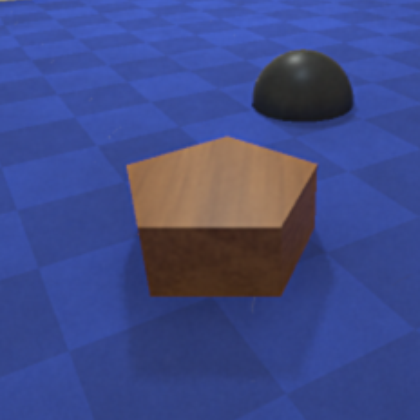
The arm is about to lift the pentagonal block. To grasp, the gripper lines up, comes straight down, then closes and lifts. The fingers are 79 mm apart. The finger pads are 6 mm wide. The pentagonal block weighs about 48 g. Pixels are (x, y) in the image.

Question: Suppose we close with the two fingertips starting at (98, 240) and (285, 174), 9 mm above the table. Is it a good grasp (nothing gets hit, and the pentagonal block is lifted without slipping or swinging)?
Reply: Yes
